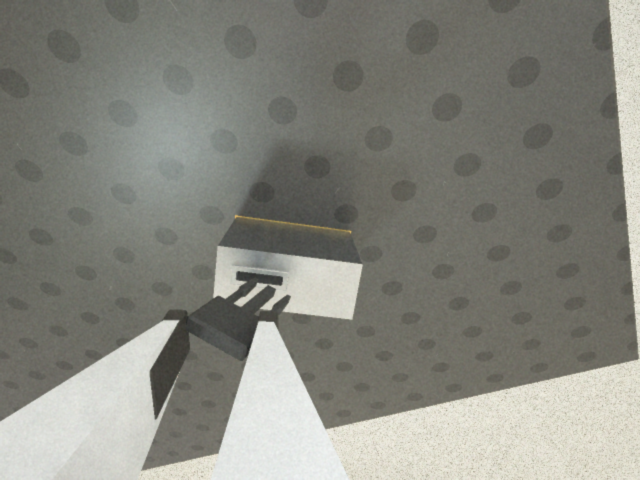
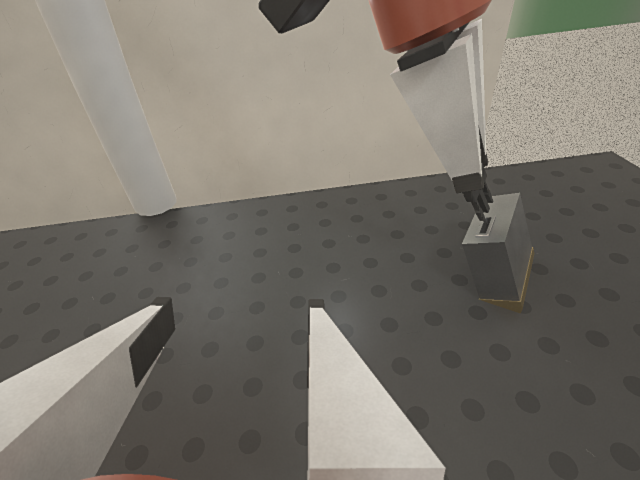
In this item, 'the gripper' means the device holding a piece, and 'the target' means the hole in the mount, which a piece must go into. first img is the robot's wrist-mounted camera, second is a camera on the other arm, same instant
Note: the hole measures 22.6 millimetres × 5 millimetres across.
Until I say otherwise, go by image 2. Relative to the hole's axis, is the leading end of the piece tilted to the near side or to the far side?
far side
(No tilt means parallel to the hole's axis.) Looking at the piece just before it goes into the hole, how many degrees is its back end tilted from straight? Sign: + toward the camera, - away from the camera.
+21°
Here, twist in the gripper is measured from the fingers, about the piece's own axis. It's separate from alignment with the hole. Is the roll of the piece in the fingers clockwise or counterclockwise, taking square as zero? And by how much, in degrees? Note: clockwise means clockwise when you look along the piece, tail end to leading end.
clockwise, 19°
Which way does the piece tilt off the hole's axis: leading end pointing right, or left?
right
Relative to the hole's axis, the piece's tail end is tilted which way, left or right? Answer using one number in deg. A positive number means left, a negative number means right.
5
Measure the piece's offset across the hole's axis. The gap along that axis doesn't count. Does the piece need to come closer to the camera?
Yes.
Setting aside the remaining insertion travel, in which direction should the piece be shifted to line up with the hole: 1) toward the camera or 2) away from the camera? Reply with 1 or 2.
1
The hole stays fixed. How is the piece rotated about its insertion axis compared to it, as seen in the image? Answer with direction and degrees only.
clockwise 12 degrees
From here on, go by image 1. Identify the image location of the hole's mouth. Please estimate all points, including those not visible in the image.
(259, 278)
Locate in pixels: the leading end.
(271, 290)
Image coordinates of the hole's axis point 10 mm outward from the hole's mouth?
(257, 286)
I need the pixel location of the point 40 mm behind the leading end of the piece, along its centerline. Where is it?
(225, 329)
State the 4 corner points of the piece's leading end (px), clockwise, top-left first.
(254, 277), (291, 296), (288, 303), (252, 284)
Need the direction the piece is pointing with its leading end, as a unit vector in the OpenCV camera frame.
[0.33, -0.26, 0.91]
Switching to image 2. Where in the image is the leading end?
(486, 210)
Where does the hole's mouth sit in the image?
(485, 225)
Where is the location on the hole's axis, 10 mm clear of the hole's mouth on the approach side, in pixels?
(482, 214)
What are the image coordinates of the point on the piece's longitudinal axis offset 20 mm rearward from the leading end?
(479, 194)
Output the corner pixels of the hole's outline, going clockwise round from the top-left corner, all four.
(485, 217), (492, 217), (485, 233), (478, 233)
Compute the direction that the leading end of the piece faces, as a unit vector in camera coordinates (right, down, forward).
[0.56, 0.54, 0.63]
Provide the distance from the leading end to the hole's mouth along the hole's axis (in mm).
9.0 mm
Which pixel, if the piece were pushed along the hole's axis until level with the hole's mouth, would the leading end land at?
(489, 220)
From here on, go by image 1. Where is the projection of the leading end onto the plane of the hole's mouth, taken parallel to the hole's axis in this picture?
(272, 282)
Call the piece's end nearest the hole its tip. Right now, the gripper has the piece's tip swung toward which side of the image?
Right
